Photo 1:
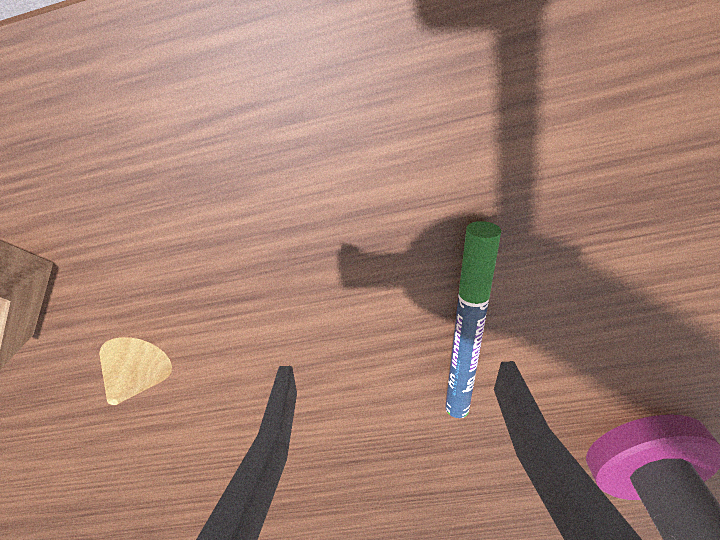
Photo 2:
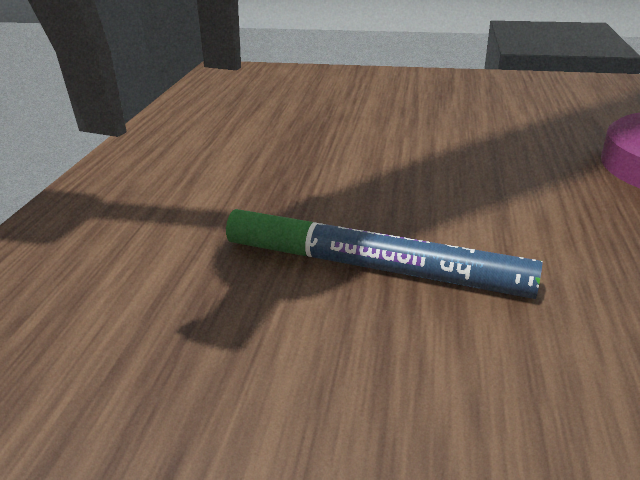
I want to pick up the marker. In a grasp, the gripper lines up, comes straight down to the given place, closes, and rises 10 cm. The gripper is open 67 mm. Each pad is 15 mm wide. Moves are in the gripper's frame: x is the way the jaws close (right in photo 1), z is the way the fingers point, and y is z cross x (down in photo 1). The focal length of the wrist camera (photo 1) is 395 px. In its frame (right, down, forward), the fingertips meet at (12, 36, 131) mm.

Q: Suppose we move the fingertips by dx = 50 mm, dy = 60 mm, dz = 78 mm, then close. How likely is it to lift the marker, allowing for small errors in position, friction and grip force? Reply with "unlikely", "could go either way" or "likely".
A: could go either way

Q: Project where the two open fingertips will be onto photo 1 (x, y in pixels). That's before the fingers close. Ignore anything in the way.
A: (409, 338) and (525, 336)

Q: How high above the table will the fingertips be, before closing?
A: 11 mm
